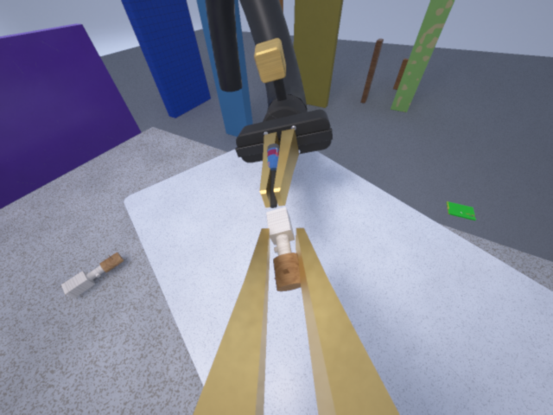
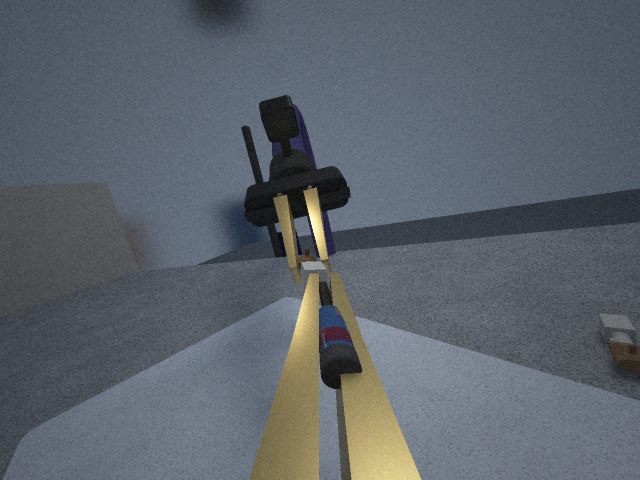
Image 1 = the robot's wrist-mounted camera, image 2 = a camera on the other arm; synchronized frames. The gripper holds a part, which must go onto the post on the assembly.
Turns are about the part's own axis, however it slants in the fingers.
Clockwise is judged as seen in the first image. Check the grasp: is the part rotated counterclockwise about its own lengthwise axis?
Yes
